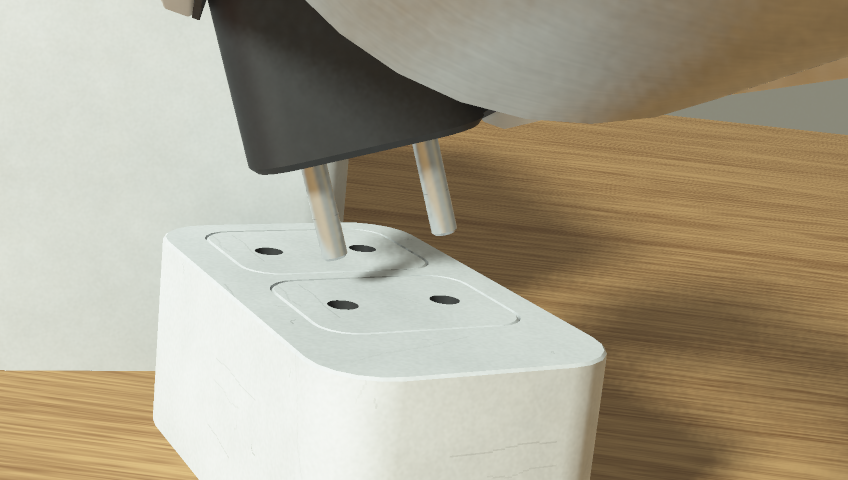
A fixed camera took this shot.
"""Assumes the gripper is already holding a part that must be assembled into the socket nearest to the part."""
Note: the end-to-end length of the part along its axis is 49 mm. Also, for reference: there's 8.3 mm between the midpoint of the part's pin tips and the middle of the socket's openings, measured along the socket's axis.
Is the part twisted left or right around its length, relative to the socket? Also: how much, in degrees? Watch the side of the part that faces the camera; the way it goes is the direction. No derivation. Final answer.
23 degrees left

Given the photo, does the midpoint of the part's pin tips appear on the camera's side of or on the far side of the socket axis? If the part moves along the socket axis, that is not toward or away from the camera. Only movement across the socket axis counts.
far side

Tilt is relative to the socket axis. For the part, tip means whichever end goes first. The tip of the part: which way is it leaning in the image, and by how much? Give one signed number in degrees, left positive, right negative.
-18°

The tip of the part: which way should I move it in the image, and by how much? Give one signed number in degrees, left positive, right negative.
18°

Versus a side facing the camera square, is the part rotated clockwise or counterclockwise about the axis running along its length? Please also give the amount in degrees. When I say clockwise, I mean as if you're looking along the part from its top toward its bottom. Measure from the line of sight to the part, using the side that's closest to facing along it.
1 degree counterclockwise

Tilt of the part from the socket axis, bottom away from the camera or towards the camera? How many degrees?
2 degrees towards

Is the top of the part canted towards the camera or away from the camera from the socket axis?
away

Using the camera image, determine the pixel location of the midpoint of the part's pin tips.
x=390, y=245

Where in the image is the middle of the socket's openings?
x=394, y=302

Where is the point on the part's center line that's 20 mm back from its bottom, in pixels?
x=364, y=130

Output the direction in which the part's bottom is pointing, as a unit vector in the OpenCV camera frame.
[0.21, 0.96, 0.20]

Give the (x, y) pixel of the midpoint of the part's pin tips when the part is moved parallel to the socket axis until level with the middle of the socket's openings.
x=385, y=293

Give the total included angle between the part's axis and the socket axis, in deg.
18
